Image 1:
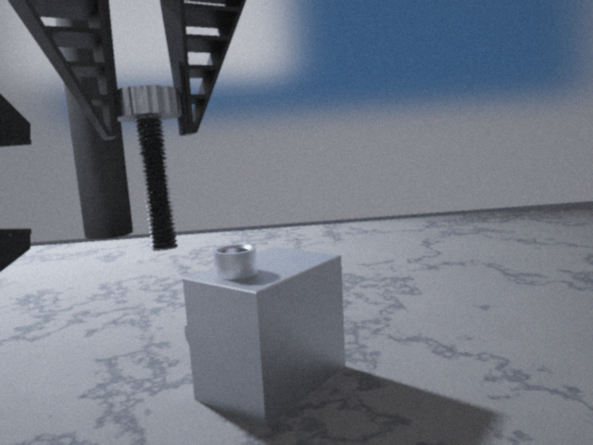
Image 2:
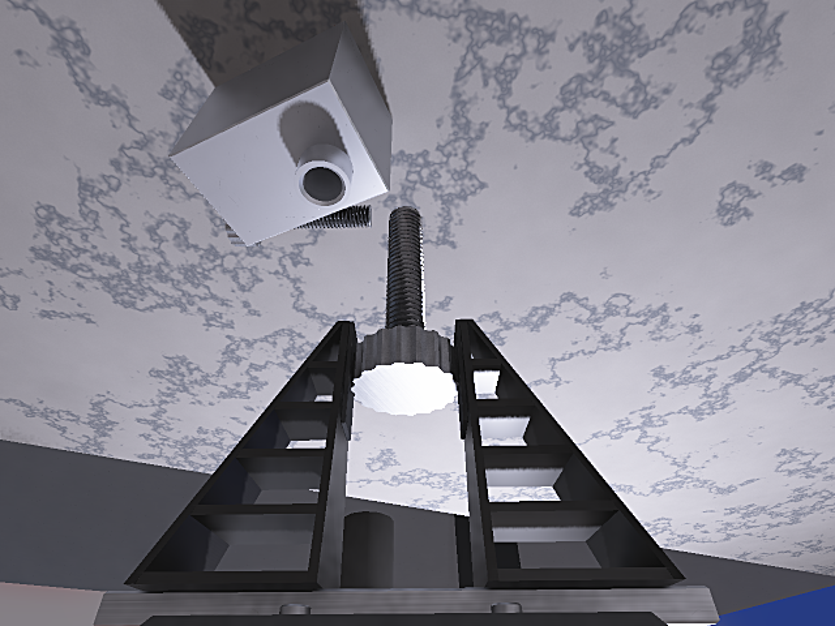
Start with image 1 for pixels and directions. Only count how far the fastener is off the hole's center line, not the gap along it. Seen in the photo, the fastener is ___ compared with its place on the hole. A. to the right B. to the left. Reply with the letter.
B
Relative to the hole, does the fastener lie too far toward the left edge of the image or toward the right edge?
It lies too far toward the left edge.
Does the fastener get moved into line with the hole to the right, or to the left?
right
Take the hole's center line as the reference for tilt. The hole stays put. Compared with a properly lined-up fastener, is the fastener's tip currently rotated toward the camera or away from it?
The tip is rotated 5° toward the camera.
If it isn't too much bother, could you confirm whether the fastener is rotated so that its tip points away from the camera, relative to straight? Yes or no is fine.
No
